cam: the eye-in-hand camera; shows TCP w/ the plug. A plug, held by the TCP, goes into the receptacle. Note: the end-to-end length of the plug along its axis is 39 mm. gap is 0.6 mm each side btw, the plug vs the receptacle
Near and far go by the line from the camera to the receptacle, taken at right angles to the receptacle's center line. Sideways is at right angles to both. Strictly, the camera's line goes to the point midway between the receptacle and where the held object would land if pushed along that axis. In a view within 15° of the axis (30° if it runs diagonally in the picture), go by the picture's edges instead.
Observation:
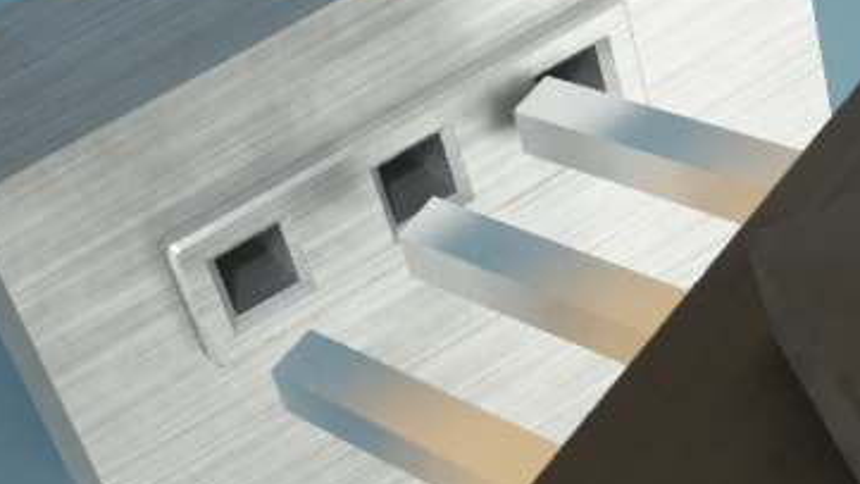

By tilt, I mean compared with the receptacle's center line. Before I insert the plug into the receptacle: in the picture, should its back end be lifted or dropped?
Dropped
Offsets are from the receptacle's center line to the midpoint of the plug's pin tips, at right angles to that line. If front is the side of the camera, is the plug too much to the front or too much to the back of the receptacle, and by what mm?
Too much to the front, 2 mm.
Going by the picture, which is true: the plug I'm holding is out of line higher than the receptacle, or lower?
lower
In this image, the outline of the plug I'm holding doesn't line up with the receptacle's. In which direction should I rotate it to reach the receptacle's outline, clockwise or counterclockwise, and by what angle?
Clockwise, 3°.
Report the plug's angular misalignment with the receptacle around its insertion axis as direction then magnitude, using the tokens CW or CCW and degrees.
CCW 3
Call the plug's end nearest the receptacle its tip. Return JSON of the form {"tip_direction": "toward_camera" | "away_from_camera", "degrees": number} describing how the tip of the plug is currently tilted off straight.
{"tip_direction": "toward_camera", "degrees": 15}
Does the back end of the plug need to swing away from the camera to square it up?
No
